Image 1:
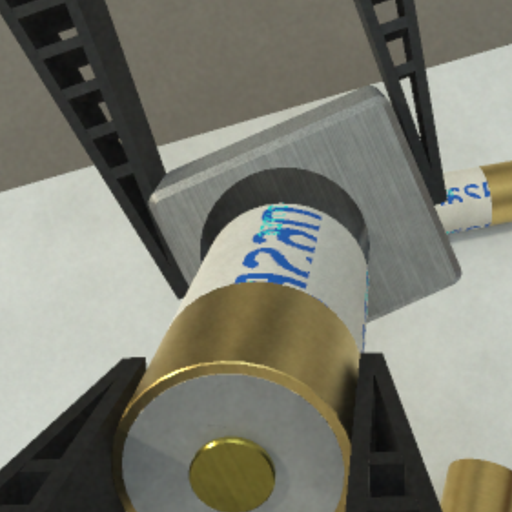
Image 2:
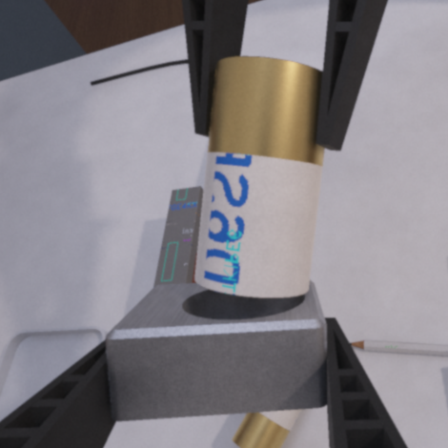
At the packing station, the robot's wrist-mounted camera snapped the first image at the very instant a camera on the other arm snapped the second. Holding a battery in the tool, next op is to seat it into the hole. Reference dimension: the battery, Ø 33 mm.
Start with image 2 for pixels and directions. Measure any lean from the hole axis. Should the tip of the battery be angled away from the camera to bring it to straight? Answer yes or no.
yes
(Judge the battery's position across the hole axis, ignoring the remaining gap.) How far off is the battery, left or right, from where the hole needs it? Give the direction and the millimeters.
2 mm right
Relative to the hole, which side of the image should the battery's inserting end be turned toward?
Right
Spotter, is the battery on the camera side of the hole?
No
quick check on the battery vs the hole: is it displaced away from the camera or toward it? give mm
away from the camera, 5 mm
